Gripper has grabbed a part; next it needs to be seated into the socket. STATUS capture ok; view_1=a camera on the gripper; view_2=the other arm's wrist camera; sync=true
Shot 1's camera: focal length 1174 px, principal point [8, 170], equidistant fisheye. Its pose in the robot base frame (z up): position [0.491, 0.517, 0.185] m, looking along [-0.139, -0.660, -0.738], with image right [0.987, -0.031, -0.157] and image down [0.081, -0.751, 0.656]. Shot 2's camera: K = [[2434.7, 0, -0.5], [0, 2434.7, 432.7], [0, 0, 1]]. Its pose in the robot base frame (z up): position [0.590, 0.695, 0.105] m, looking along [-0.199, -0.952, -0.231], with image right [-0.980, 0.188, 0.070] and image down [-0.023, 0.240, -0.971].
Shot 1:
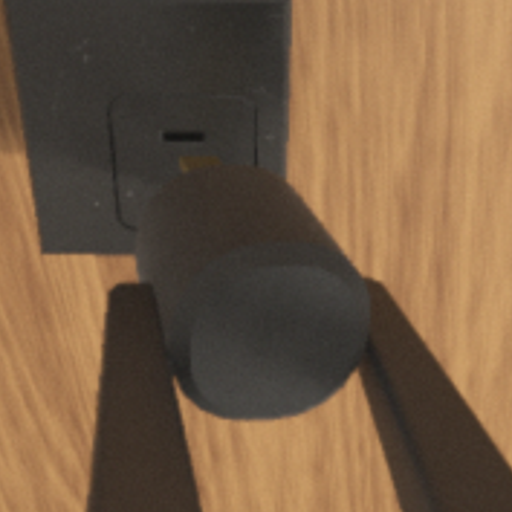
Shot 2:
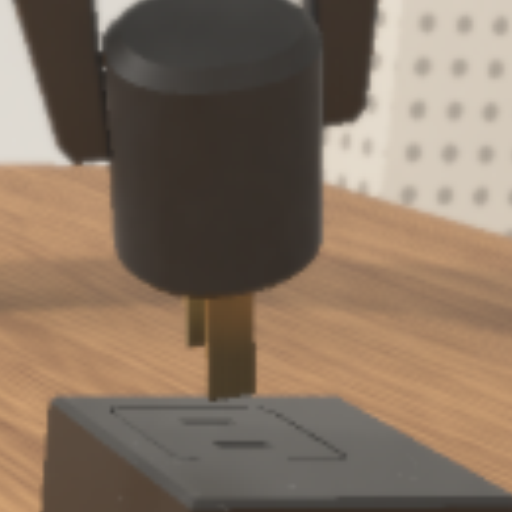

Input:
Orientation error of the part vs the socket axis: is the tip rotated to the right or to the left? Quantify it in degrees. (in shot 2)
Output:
Right, 5 degrees
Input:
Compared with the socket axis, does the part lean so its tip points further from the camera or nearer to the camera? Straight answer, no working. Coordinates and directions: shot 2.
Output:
Further
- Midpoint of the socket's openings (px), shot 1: [184, 166]
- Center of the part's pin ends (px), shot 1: [194, 195]
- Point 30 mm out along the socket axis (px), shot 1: [174, 293]
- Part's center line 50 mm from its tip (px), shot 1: [272, 335]
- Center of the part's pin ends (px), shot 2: [220, 369]
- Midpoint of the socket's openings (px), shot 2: [224, 432]
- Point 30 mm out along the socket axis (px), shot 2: [245, 215]
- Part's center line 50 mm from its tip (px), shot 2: [211, 38]
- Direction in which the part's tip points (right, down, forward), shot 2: [0.08, 0.80, 0.60]
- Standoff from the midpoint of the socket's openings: 9.1 mm
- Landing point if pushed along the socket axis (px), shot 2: [214, 435]
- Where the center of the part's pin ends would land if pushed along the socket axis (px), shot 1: [196, 159]
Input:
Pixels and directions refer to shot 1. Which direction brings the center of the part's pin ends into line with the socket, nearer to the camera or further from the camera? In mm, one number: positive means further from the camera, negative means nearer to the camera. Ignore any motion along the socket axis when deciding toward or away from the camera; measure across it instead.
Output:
1.7
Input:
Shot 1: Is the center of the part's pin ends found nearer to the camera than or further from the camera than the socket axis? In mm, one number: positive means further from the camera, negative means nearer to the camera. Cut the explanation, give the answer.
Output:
-1.7
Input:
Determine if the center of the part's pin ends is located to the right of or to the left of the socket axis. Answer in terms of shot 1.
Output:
Right
